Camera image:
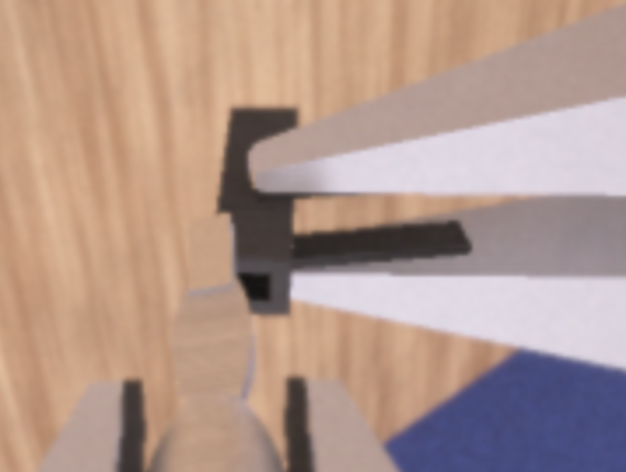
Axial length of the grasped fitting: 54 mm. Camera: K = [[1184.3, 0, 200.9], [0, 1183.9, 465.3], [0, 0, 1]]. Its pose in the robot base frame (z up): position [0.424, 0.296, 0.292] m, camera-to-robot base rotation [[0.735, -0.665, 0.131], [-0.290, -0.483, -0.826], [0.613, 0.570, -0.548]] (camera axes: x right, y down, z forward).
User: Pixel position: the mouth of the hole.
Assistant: (250, 288)
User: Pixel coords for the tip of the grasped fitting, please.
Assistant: (212, 227)
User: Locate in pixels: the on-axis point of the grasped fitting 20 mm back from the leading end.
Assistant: (213, 354)
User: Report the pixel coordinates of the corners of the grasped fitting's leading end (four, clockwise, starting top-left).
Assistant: (189, 219), (229, 211), (235, 236), (195, 243)
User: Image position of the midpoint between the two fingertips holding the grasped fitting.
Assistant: (214, 401)
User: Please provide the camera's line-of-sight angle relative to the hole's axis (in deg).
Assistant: 35°
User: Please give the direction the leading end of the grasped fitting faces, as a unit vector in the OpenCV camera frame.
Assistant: [0.00, -0.71, 0.71]
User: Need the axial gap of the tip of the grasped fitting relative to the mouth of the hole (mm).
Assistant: 8 mm
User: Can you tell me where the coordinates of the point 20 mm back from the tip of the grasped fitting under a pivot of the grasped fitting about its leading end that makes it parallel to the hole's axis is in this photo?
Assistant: (195, 347)
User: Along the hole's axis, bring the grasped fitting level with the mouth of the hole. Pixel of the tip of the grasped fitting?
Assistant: (217, 187)
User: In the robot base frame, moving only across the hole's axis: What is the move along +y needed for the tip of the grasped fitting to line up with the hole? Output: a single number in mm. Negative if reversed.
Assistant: -13
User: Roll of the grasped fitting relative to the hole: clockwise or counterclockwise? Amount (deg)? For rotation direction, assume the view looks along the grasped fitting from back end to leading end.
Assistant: Counterclockwise, 11°
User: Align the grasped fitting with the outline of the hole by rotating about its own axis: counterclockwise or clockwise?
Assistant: Clockwise
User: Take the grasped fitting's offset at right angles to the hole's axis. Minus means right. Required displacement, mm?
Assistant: -5 mm
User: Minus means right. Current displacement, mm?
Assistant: 5 mm
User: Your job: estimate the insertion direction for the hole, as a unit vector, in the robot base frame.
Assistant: [0.61, -0.30, -0.74]
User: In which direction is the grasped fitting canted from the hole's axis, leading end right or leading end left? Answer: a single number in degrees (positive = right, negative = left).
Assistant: -5
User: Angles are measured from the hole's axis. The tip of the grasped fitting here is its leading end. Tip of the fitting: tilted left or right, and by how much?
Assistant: Left by 5°
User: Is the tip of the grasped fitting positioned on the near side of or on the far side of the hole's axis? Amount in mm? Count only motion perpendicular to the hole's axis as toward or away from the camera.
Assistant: Near side, 12 mm
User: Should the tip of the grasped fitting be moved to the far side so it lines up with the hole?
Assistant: Yes
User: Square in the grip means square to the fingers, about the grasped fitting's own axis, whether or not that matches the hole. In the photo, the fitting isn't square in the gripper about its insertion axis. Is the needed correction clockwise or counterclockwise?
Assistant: Clockwise
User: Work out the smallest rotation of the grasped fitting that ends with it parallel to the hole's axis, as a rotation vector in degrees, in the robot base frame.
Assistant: [-3, -4, -1]
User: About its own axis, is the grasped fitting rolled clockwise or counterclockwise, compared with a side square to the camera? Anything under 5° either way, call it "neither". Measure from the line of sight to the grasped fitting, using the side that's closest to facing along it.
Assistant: Counterclockwise
